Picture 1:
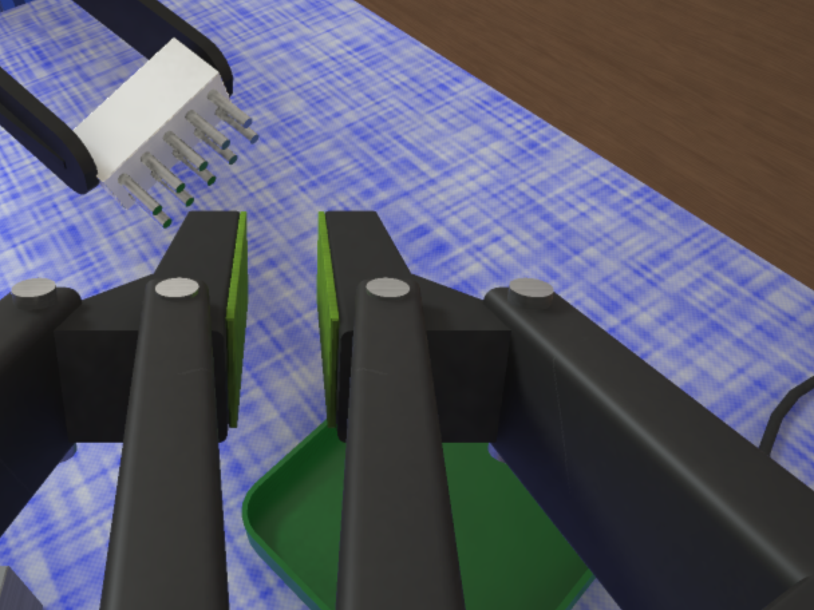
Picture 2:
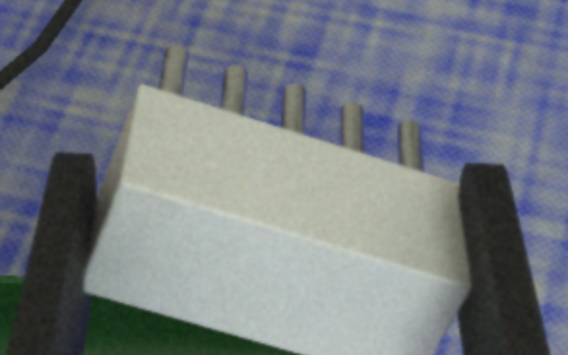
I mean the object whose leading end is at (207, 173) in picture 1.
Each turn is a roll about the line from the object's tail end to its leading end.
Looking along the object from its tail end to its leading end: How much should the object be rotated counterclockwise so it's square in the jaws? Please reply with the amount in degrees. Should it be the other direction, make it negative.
18
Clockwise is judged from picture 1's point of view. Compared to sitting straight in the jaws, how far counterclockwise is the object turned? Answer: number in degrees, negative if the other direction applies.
18
